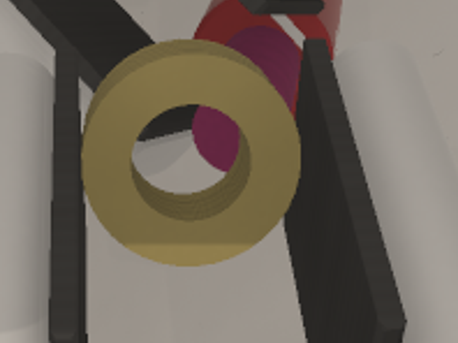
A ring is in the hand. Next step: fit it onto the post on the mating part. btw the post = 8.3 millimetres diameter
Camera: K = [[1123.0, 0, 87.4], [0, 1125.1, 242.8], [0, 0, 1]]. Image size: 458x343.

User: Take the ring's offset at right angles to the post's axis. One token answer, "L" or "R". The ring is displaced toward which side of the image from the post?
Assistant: L
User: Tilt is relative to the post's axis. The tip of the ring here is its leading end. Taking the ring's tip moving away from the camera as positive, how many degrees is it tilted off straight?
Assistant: 10°
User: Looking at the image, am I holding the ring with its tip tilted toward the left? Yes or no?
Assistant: Yes
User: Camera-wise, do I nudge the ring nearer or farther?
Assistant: nearer
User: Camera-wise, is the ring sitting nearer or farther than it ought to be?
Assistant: farther
